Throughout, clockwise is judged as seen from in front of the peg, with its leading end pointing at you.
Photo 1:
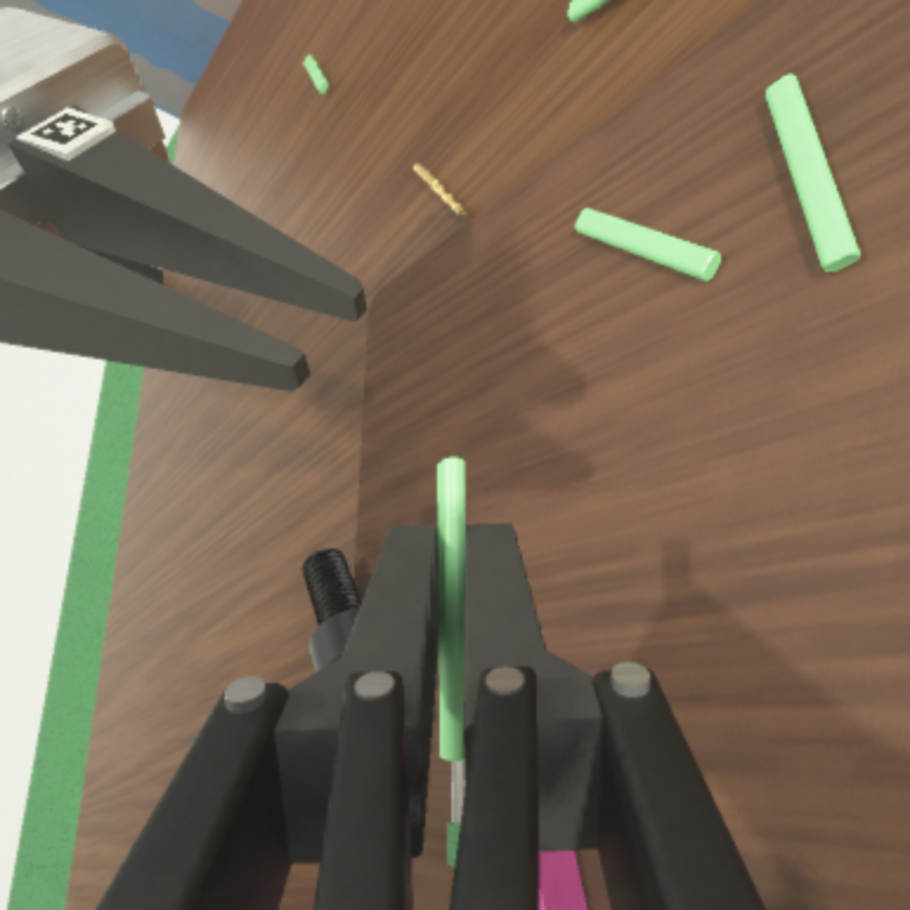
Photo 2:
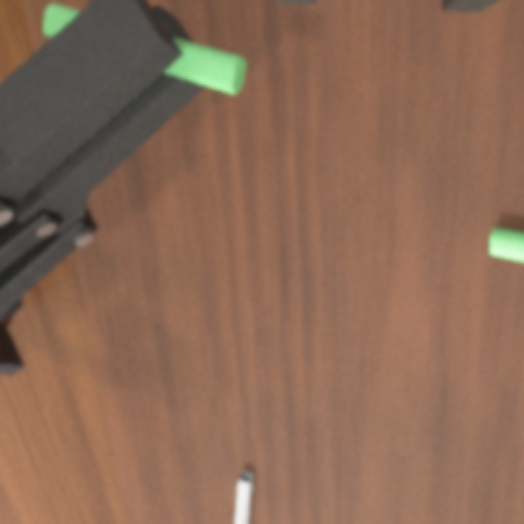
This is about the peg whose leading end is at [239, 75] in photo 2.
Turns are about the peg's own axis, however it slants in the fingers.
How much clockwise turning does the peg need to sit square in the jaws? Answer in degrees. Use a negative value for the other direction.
+18
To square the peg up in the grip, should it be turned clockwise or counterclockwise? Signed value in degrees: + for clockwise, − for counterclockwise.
+18
